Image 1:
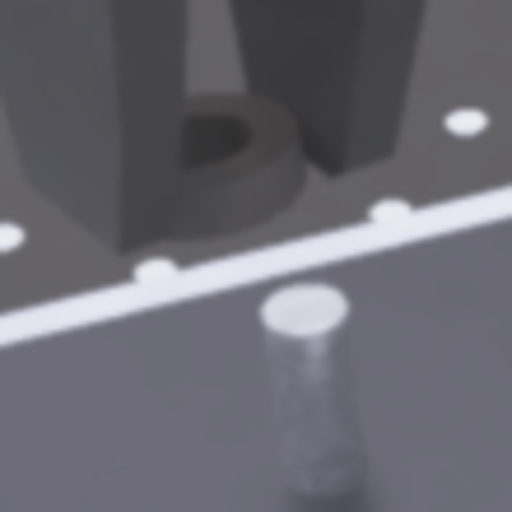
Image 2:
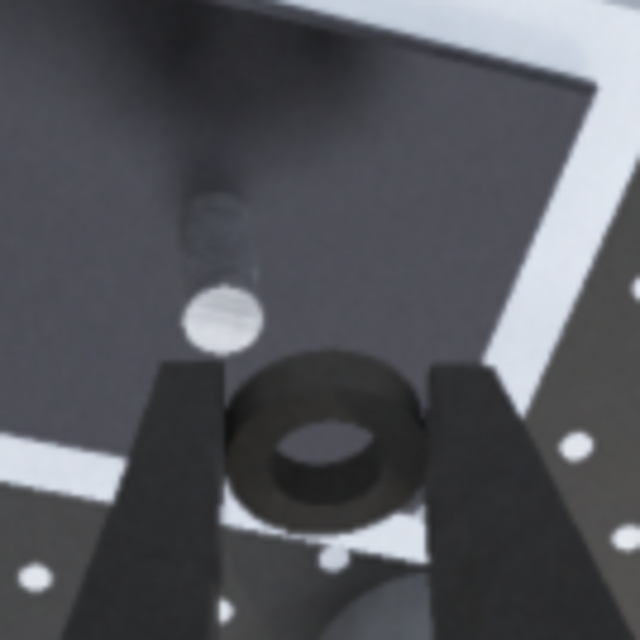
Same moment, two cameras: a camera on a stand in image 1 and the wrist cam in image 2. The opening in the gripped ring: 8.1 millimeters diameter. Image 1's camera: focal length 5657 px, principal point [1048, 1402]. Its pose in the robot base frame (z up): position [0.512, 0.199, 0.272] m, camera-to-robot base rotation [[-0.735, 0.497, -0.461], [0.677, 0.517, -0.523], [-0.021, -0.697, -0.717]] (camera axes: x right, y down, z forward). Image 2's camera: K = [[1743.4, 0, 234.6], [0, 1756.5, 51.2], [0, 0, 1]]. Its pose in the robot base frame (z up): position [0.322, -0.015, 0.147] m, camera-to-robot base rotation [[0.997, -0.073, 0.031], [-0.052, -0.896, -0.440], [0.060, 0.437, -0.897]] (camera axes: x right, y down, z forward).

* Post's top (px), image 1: [304, 309]
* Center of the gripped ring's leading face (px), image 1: [206, 193]
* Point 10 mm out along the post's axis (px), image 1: [288, 192]
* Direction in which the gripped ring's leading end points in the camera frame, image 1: [0.09, 0.76, 0.65]
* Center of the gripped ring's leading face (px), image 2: [322, 422]
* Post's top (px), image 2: [223, 320]
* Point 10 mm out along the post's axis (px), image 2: [230, 400]
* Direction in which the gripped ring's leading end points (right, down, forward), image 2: [-0.05, -0.54, 0.84]
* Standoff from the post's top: 13 mm
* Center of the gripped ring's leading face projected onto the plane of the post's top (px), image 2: [305, 320]
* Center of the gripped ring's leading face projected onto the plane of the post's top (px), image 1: [229, 342]
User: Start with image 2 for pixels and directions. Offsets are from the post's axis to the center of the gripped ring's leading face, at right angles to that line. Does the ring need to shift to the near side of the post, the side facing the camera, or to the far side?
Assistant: near
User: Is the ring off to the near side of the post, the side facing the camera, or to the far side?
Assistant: far
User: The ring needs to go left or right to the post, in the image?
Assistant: Left
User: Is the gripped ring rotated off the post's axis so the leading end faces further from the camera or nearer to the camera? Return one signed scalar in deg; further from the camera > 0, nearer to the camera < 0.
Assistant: -6
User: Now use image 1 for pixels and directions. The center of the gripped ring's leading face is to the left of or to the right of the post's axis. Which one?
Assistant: Left
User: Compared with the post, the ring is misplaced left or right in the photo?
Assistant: Left
